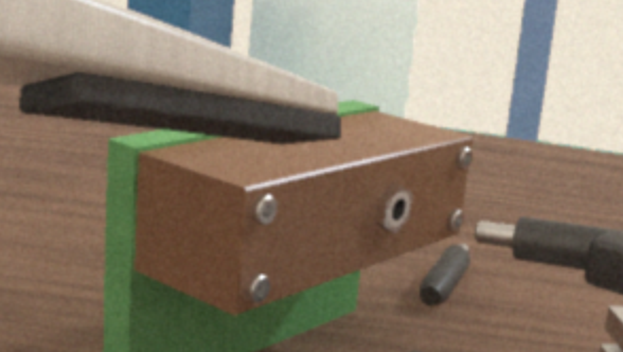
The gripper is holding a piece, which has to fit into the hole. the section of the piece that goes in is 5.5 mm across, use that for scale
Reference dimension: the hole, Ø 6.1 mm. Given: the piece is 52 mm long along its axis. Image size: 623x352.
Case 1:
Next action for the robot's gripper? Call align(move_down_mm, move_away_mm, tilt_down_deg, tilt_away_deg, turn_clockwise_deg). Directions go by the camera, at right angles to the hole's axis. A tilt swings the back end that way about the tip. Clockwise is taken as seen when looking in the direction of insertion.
align(0.8, -2.0, 9, -7, 0)
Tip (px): (476, 231)
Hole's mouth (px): (398, 209)
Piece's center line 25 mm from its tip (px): (574, 246)
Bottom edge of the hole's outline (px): (395, 220)
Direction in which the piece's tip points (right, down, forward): [-0.87, -0.15, 0.47]
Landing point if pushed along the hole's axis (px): (403, 207)
